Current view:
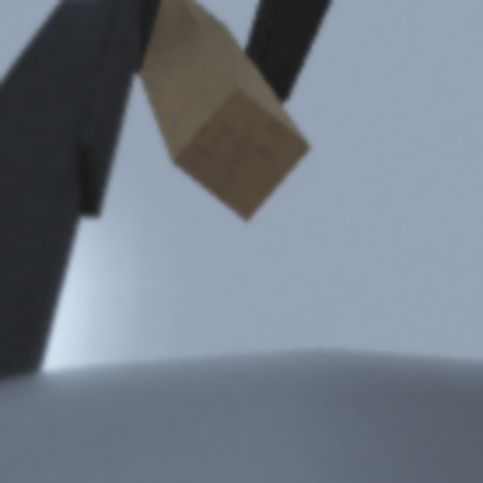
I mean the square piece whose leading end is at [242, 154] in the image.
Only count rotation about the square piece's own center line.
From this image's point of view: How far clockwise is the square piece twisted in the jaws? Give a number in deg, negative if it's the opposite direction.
25
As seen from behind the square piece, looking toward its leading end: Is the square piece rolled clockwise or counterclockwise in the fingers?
Counterclockwise
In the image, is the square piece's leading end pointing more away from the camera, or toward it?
Toward
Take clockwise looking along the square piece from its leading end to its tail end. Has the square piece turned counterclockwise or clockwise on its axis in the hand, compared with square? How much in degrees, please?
Clockwise, 25°
